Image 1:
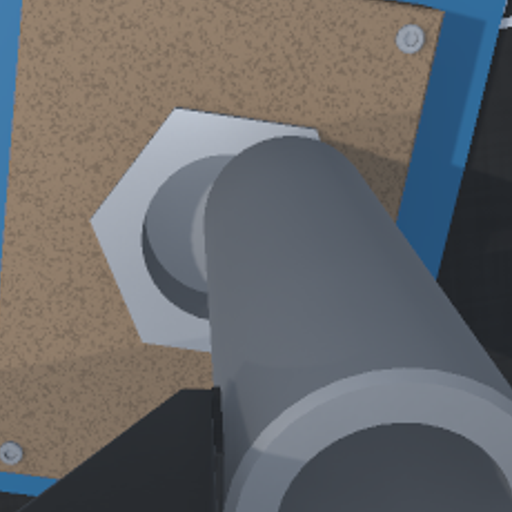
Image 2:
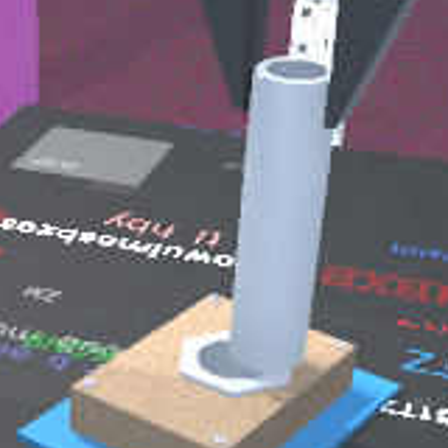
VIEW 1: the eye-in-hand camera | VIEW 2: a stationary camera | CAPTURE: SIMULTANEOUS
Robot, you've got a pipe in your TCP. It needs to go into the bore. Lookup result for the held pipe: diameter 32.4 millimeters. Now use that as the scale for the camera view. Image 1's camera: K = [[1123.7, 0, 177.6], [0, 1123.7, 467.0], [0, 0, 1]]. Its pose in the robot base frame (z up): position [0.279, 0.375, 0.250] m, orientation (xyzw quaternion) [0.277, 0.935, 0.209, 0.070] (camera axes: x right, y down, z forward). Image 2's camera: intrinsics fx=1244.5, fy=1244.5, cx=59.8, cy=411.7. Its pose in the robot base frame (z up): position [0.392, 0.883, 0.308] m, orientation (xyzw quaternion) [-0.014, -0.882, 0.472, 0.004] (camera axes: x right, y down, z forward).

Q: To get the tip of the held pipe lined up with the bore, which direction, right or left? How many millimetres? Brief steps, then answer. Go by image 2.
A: Tip at (266, 351), bore at (235, 359)
Gap along the axis ≈ 4.7 mm
Pushed straight in, it lands at (265, 361)
Its miss has a component of 29.7 px right
Scale that way ≈ 2.34 px/mm
Offset = 29.7 / 2.34 = 12.7 mm
So: Left, 12.7 mm
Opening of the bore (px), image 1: (225, 240)
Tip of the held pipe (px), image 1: (287, 222)
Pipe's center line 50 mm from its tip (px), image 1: (314, 299)
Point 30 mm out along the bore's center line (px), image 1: (229, 283)
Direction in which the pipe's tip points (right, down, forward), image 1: [0.01, -0.43, 0.90]
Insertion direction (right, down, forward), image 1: [0.01, -0.43, 0.90]
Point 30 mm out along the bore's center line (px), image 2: (241, 297)
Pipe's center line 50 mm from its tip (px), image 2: (277, 246)
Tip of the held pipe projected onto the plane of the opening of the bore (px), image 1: (285, 216)
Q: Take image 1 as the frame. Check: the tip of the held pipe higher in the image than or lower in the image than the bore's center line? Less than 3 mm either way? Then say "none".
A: Higher
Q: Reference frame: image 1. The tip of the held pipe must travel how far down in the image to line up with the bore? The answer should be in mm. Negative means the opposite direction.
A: 4.9
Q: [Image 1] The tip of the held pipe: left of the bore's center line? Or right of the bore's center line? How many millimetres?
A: Right, 11.7 mm
